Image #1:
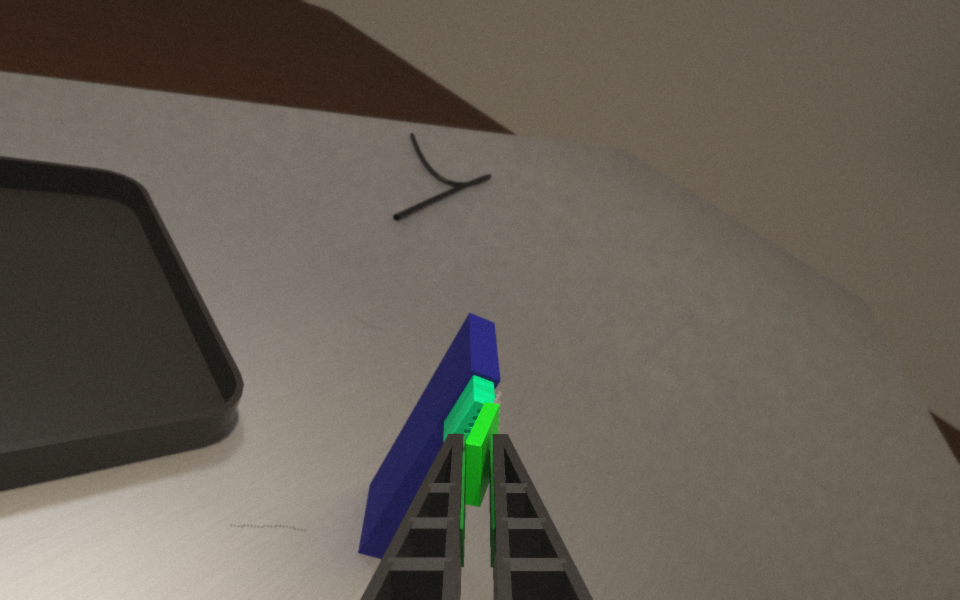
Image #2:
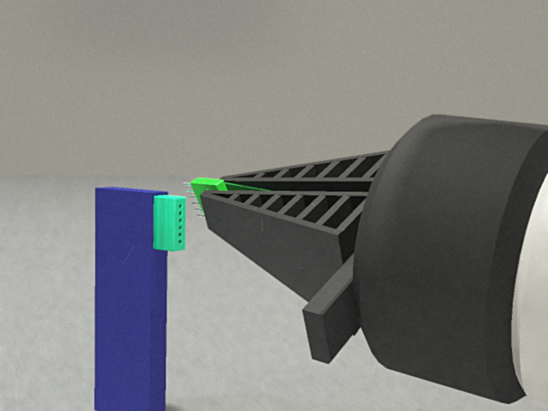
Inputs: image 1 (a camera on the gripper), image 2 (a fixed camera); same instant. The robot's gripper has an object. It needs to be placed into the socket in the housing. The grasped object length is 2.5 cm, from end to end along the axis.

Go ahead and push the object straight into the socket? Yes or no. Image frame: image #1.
No. Swing the object's tail end 16 deg to the right and 11 deg away from the viewer, pivoting on its tip. Turn it 27 deg clockwise, as seen from its tail end. Move the object 8 mm to the left and 6 mm away from the viewer. Then guide it straight in.
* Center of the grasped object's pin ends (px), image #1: (498, 414)
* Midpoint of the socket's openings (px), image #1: (468, 428)
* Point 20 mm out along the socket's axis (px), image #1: (470, 490)
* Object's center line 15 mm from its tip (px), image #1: (484, 449)
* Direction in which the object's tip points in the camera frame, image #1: [0.25, -0.34, 0.91]
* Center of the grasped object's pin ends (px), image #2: (191, 199)
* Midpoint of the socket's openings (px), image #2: (180, 224)
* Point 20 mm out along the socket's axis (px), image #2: (224, 229)
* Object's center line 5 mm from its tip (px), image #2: (198, 200)
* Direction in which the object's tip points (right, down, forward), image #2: [-0.58, -0.06, 0.81]
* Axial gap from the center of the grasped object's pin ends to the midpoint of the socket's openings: 1 mm
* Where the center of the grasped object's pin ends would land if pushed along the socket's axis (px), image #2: (188, 199)
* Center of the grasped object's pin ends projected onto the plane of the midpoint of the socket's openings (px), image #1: (498, 410)
